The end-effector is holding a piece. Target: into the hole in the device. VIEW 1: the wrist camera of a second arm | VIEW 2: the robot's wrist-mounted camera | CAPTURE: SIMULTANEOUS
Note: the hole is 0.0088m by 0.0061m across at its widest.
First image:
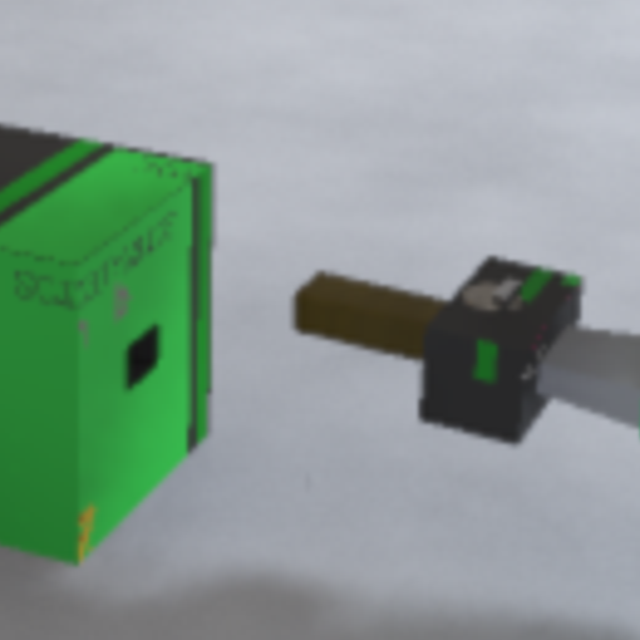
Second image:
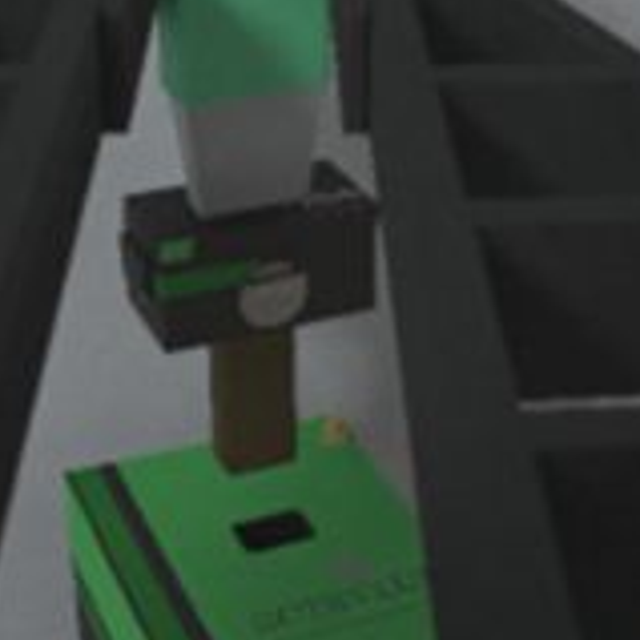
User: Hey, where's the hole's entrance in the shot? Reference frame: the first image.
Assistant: (142,356)
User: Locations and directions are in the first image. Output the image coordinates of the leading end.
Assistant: (305,300)
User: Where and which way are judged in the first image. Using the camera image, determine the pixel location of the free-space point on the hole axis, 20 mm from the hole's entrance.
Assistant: (297,391)
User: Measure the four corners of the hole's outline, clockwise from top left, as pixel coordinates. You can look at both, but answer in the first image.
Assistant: (125,347), (159,319), (159,365), (125,394)
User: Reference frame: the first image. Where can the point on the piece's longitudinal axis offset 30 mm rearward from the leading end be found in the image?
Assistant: (552,358)
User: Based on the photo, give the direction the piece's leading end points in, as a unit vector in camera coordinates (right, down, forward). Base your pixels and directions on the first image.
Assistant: [-0.91, -0.17, 0.37]
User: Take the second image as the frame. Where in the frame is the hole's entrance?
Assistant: (273,531)
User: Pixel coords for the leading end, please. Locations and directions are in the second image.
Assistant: (254,457)
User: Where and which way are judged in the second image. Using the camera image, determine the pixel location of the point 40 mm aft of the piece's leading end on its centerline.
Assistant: (246,103)
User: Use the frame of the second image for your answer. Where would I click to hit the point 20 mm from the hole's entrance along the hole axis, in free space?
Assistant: (272,390)
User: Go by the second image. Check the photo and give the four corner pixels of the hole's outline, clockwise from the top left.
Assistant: (228,524), (299,507), (320,537), (247,555)
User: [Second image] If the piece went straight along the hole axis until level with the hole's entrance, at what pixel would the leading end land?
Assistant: (256,589)
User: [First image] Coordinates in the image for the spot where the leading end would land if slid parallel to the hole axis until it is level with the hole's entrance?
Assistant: (164,271)
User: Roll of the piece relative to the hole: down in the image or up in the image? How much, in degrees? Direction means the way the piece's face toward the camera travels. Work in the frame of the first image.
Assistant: down, 0.5 deg
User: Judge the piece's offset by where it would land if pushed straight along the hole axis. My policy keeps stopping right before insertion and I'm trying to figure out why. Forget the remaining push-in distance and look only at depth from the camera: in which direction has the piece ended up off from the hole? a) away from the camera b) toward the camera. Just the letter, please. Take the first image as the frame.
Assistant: a
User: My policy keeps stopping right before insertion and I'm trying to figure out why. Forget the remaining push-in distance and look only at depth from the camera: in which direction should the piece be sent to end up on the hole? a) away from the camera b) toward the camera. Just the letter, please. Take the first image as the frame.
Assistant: b
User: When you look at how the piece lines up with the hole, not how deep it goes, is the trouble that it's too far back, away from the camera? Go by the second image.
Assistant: No
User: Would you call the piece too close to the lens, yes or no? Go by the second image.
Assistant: Yes
